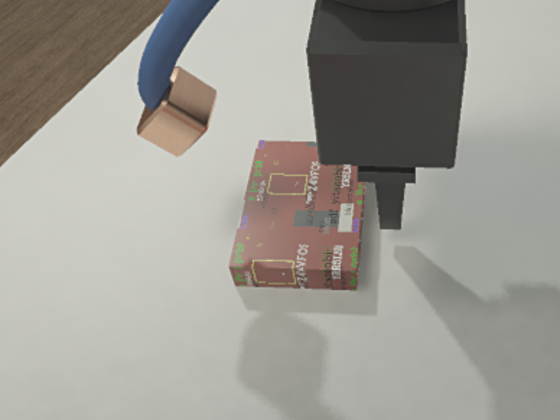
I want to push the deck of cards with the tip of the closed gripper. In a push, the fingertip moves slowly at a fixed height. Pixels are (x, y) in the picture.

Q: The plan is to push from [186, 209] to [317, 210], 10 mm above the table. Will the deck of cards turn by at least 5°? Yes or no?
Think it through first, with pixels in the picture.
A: In the picture, it goes mostly right.
The center of mass is at [304, 210].
The push's line passes through the center of mass.
Pushing right, through the center of mass, slides it with almost no turn.
Answer: No
